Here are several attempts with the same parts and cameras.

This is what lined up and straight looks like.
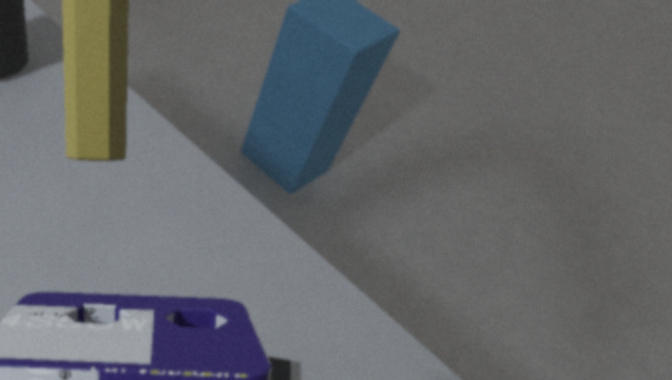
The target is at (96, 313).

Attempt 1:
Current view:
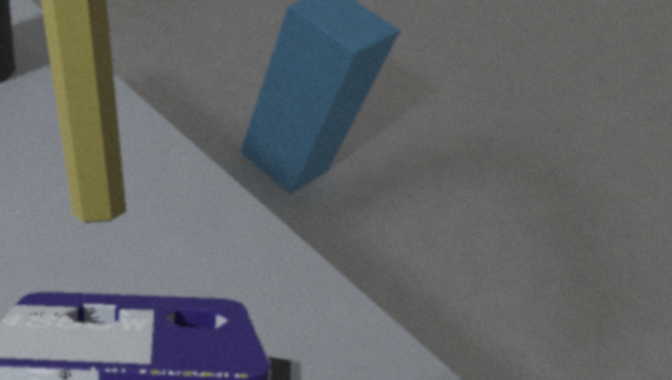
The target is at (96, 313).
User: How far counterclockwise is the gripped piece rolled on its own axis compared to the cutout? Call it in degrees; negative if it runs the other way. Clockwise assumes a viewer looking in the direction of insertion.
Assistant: 1

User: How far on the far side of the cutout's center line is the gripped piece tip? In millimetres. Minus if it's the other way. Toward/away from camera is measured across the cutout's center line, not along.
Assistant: 7.5
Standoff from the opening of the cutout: 17.5 mm

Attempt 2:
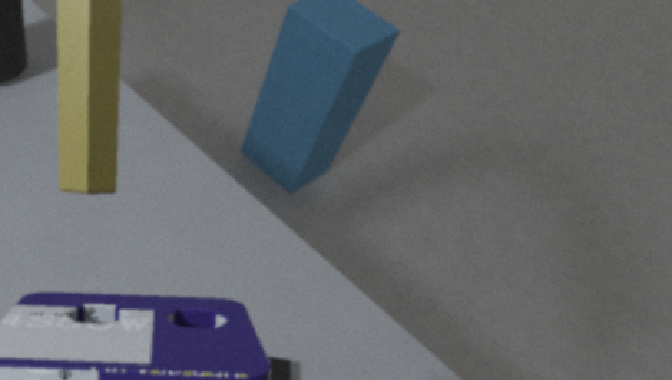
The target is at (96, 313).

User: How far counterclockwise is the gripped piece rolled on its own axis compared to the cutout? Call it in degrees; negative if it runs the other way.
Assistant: -24

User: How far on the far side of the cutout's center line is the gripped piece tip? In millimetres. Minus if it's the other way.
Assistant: -8.4
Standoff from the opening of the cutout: 23.8 mm

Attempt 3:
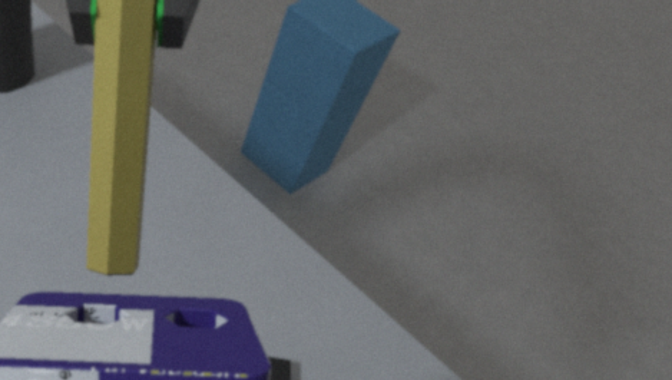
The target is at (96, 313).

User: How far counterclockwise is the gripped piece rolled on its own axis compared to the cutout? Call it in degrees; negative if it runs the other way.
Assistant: 24

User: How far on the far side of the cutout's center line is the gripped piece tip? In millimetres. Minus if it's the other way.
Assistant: 1.5
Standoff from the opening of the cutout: 8.3 mm

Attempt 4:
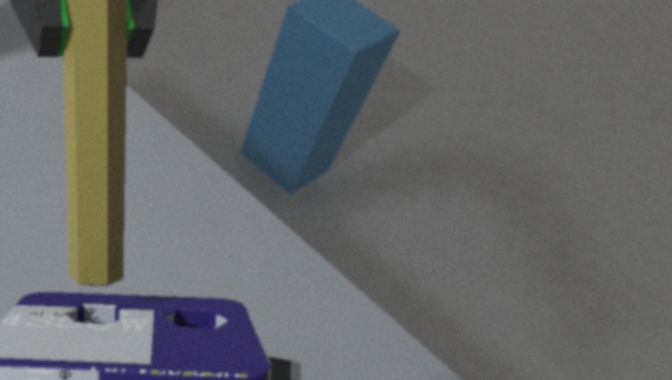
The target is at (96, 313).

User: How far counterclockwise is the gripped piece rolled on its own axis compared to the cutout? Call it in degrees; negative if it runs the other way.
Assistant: -1

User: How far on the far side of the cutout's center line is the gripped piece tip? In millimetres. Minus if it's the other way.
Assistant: 1.8
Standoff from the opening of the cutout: 6.3 mm

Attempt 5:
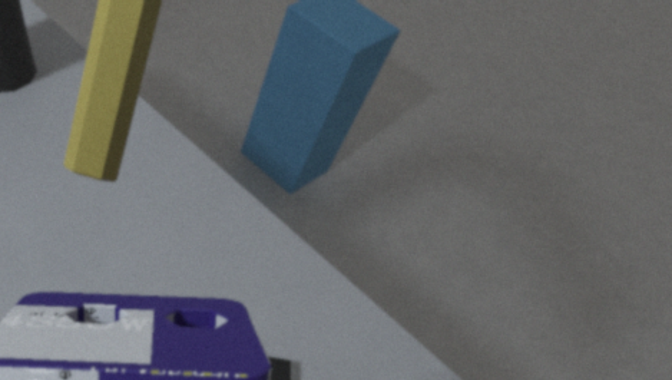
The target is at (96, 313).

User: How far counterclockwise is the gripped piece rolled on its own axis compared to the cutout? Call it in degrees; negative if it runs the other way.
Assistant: 0

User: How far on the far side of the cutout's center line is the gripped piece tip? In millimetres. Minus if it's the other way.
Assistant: 8.4
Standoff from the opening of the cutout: 24.8 mm

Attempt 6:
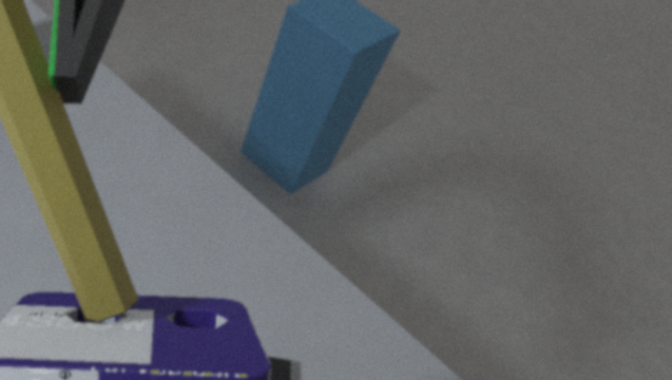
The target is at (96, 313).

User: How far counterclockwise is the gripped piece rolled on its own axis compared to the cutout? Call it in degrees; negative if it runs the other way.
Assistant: 3

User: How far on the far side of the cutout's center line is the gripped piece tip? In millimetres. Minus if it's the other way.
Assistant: -3.7
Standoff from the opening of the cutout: 1.9 mm

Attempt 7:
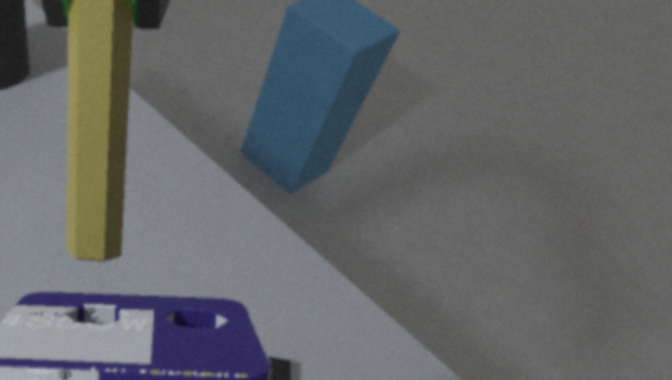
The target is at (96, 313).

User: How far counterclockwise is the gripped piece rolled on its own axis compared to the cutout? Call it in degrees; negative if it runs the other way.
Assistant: -3

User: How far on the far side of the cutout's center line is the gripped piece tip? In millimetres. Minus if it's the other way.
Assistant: 1.8
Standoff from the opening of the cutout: 10.9 mm
